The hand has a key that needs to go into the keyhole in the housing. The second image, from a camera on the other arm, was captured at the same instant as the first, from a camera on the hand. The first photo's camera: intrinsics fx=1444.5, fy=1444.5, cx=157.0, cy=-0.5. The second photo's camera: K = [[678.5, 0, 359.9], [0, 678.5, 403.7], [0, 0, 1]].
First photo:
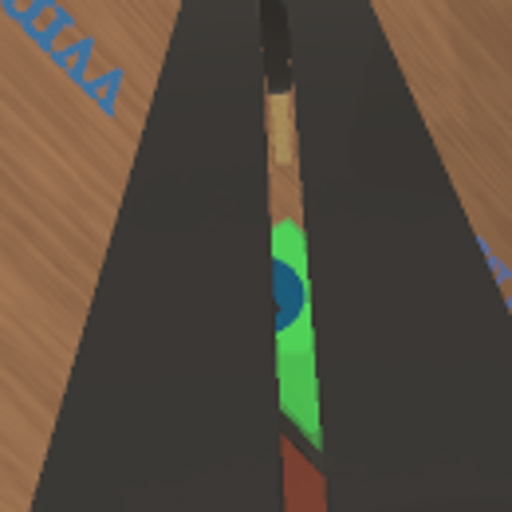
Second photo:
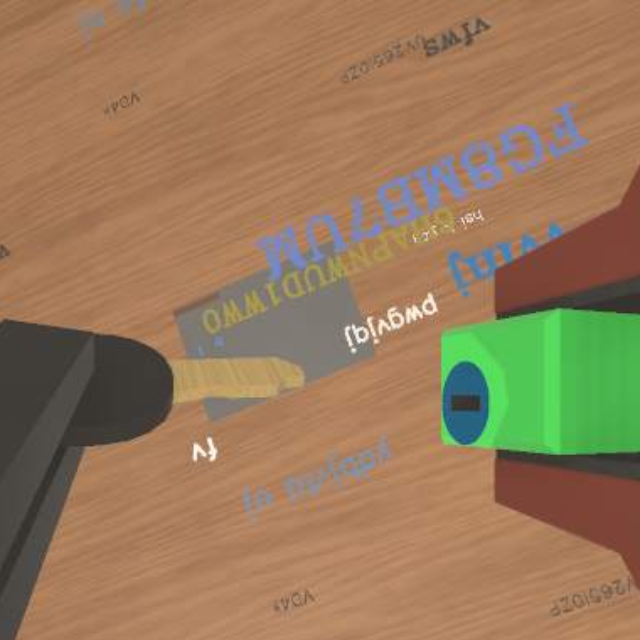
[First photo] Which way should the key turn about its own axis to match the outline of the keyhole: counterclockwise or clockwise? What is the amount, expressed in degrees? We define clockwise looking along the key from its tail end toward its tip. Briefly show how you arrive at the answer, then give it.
Across its tip, its midline runs from (275, 156) to (290, 155)
Matched to the keyhole, that would run from (277, 159) to (288, 152)
So it's rolled about 36° clockwise
Final answer: 36° counterclockwise
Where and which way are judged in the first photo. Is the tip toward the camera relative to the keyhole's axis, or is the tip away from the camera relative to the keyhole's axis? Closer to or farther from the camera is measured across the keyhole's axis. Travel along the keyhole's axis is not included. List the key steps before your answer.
The first photo: tip at (283, 155), keyhole at (256, 294)
The second photo: tip at (301, 376), keyhole at (464, 403)
Let g be the gap along the axis, d the offset away from the first photo's camera, and s the offset to the right in the first photo
s ≈ 3.4 mm
In the first photo it looks 17.8 mm out along the axis: 0.56 g + 0.83 d - 0.01 s = 17.8
In the second photo it looks 23.6 mm out along the axis: 0.83 g + 0.43 d - 0.35 s = 23.6
Solving: g = 28.8 mm, d = 2.1 mm
Final answer: Away
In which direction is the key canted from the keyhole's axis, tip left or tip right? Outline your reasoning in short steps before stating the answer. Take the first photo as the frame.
Tip at (283, 155)
20 mm back along its center line: (276, 52)
If it were straight, that would be at (285, 50)
The difference has a component of 9.2 px left
At about 8.31 px/mm, that's 9.2 / 8.31 = 1.1 mm
Its tail end leans asin(1.1 / 20) = 3° that way, so its tip points right
Final answer: Right
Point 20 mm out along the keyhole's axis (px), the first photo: (256, 209)
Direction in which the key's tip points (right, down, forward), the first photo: [0.10, 0.70, 0.71]
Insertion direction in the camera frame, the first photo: [0.05, 0.71, 0.70]
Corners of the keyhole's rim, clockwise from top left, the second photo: (450, 395), (479, 394), (479, 411), (450, 411)
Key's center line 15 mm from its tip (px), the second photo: (198, 380)
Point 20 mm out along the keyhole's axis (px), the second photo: (354, 403)
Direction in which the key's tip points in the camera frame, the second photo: [0.91, -0.05, 0.41]
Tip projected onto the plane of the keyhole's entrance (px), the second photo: (466, 379)
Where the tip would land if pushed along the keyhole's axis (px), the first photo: (279, 283)
